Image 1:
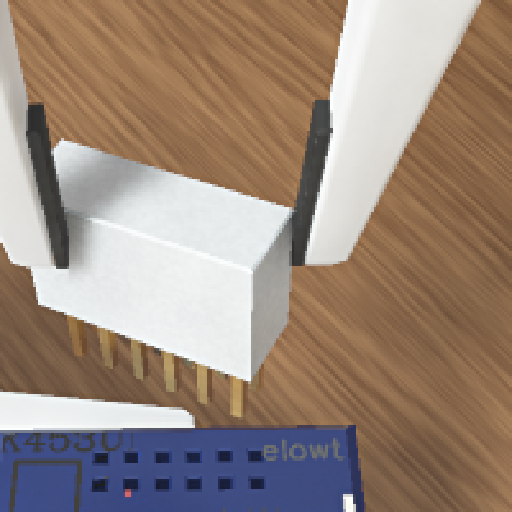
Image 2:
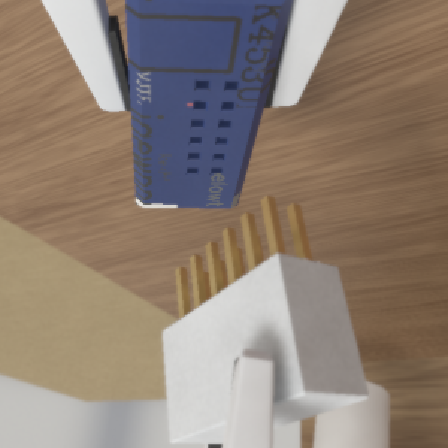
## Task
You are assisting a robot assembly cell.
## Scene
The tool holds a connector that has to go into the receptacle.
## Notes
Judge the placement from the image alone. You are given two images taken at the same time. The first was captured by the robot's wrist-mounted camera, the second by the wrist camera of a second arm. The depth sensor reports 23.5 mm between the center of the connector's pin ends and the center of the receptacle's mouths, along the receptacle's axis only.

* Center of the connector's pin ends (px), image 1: [166, 369]
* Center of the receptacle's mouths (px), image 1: [178, 469]
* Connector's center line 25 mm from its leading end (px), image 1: [153, 232]
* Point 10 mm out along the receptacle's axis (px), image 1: [177, 436]
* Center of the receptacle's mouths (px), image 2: [210, 133]
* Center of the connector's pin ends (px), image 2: [232, 240]
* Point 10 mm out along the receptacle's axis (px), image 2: [212, 177]
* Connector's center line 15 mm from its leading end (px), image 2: [244, 324]
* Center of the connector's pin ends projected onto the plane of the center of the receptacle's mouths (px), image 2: [225, 129]
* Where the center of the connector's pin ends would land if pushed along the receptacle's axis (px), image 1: [171, 455]
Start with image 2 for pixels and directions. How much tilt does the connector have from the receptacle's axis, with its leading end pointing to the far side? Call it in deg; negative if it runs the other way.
+1
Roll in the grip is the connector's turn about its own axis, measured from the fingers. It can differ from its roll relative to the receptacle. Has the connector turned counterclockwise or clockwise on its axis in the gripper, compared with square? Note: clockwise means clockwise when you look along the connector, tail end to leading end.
Clockwise
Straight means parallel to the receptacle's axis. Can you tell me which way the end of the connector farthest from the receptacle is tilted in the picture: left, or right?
Right
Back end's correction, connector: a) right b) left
b
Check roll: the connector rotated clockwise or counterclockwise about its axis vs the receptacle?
Clockwise
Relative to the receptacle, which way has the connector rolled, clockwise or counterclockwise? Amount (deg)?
Clockwise, 28°
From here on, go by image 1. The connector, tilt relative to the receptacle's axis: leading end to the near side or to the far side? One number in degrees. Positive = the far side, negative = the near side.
-4
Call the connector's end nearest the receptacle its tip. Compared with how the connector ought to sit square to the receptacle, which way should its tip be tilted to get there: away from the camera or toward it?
Away from the camera
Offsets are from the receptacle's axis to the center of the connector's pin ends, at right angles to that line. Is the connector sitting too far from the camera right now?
Yes
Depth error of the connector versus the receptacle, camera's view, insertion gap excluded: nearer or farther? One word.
farther
